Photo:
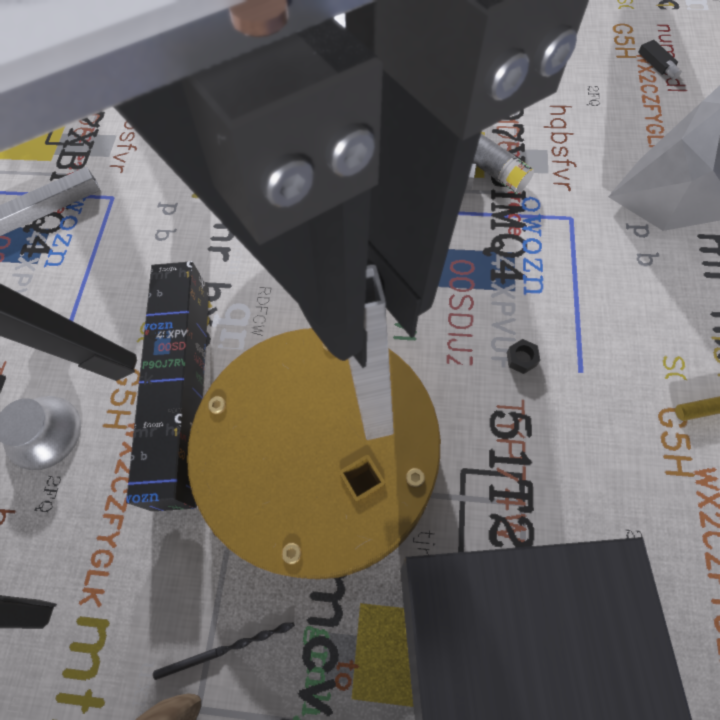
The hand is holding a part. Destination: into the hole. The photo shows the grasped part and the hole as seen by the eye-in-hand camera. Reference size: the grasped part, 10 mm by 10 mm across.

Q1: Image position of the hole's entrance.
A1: (362, 477)

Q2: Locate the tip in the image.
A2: (377, 424)

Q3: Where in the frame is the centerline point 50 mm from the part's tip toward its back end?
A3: (368, 366)

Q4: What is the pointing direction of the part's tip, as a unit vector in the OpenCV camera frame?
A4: [0.07, 0.42, 0.90]

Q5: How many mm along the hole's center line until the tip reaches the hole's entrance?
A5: Can't tell exactly from nearly end-on: roughly 1 to 23 mm. A side view would settle it.

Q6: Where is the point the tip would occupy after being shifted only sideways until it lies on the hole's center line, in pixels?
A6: (359, 468)

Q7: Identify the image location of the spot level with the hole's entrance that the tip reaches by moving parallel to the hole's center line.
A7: (378, 435)

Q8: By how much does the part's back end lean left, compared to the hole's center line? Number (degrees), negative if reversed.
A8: 1

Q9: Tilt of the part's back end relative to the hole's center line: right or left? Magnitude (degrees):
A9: Left, 1°

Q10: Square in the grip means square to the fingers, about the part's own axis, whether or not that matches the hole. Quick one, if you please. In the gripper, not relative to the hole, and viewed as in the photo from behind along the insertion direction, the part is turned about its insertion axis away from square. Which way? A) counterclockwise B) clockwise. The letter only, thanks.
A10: B

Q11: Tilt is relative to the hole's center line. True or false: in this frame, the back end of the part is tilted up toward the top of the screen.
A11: True

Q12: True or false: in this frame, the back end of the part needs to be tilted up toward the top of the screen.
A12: False

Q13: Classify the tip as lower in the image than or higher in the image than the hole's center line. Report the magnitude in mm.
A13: Higher, 16.0 mm

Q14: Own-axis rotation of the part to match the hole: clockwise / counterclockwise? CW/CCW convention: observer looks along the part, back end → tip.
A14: Counterclockwise
